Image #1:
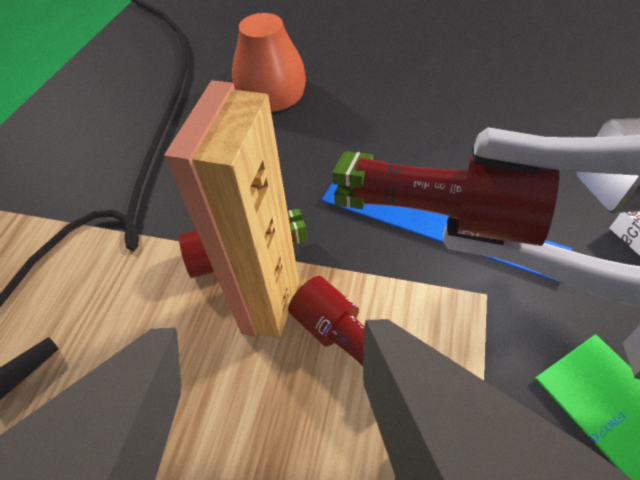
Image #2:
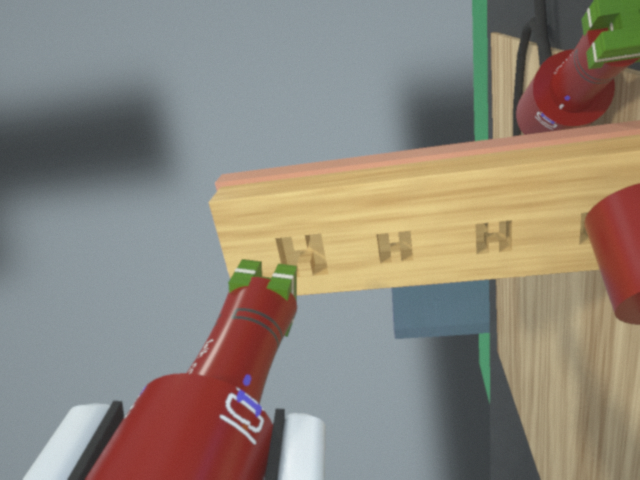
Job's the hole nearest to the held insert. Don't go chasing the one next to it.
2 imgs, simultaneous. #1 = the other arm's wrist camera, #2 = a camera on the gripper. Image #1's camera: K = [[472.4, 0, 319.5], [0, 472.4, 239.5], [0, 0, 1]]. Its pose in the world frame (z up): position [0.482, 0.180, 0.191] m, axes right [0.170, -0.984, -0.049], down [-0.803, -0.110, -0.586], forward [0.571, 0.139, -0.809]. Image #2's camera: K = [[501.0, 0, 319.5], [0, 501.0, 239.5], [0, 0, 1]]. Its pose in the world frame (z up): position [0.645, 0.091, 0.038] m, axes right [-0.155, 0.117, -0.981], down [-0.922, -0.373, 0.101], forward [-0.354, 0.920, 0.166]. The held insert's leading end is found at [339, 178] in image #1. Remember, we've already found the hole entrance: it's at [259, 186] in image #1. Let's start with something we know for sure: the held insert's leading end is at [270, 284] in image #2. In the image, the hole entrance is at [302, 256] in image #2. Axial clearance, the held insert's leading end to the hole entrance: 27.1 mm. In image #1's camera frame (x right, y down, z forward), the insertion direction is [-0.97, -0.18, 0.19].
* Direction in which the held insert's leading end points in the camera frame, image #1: [-0.94, -0.17, 0.29]
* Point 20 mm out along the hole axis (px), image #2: [292, 292]
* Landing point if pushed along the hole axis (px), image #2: [288, 235]

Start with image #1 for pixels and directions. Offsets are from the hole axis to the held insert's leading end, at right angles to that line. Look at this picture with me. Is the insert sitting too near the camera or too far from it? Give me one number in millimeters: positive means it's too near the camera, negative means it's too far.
-2.8 mm

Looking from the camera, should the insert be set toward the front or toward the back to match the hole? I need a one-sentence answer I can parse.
It should be set toward the front.
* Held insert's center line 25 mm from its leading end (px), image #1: [411, 187]

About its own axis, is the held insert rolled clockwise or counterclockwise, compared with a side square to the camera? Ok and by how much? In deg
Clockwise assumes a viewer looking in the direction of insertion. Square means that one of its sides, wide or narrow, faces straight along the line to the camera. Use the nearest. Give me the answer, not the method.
35.8° counterclockwise
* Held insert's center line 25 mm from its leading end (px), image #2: [237, 355]

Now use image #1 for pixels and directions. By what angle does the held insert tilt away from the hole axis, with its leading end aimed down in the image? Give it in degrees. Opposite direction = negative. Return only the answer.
1.1
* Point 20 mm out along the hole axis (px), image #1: [314, 196]

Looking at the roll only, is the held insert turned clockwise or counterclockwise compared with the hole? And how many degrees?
11.5° clockwise

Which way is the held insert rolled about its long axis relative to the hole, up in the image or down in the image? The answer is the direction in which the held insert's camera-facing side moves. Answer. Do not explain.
Up
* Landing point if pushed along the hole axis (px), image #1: [265, 166]

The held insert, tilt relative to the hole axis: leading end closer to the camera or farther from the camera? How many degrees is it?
6.1° farther

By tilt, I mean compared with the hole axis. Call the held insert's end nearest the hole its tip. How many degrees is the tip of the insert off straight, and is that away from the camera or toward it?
6.1°, away from the camera
